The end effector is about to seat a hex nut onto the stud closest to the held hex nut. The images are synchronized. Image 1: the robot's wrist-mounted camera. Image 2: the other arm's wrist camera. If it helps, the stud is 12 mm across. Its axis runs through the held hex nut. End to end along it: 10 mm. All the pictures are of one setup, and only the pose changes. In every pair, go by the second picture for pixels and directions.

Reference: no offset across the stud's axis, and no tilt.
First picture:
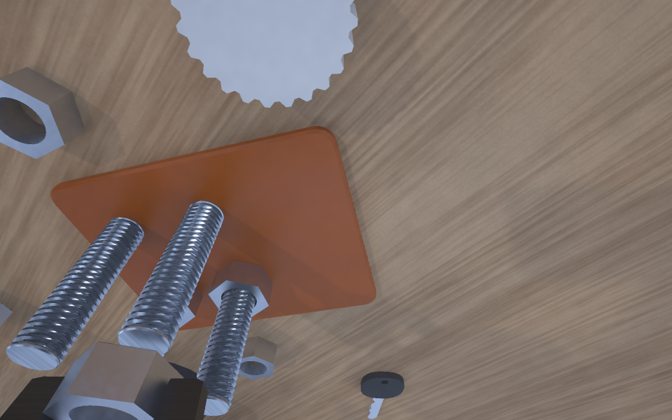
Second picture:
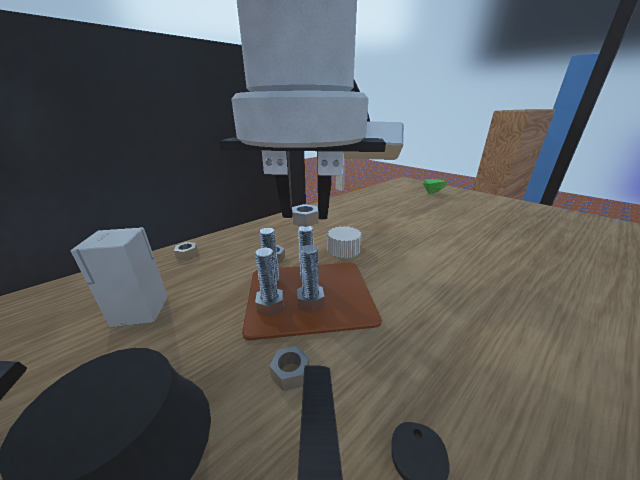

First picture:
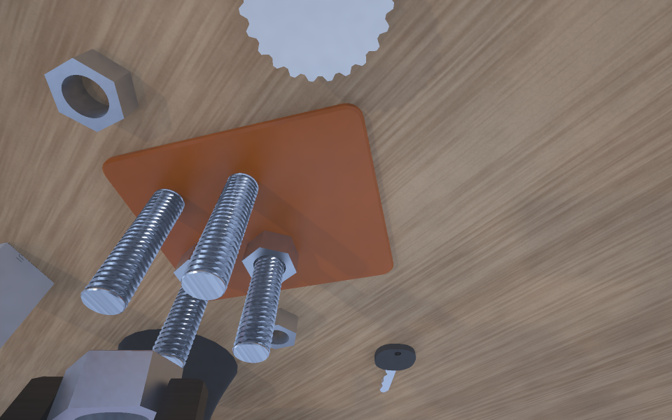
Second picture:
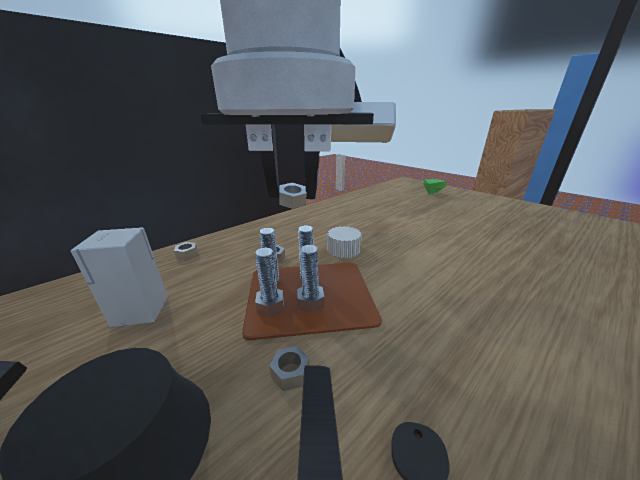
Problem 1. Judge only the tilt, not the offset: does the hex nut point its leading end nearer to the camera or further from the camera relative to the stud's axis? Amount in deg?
10° further
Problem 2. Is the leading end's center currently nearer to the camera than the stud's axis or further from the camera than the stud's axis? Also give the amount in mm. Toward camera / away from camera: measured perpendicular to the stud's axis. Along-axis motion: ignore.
1.6 mm further
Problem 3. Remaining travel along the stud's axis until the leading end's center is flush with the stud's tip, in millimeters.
21.9 mm

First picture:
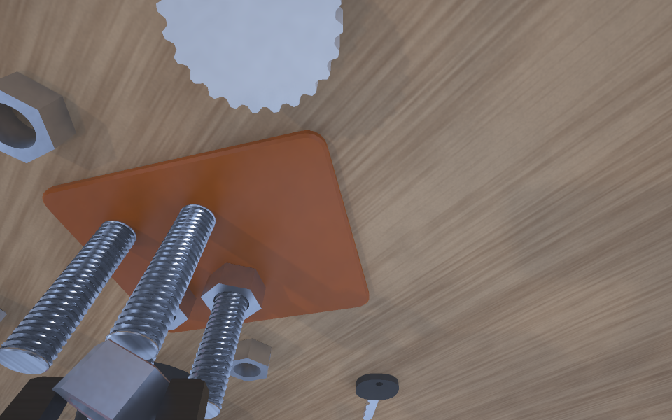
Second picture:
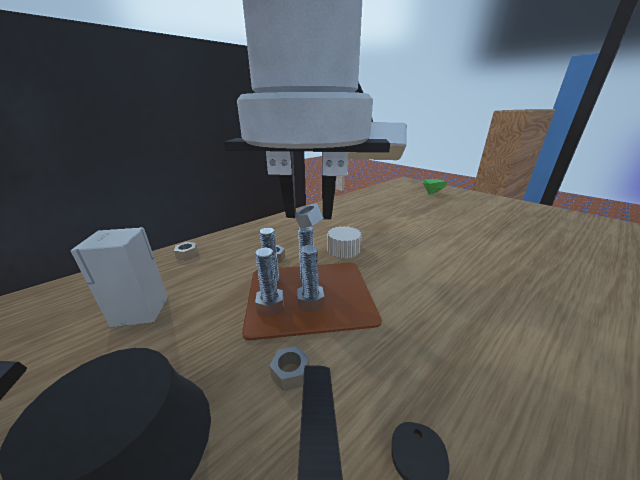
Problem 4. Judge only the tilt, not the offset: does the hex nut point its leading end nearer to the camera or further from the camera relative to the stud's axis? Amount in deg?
2° nearer
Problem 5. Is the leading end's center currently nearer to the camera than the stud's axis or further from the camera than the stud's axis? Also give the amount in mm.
0.4 mm further
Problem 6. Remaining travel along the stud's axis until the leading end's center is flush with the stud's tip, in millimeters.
5.7 mm
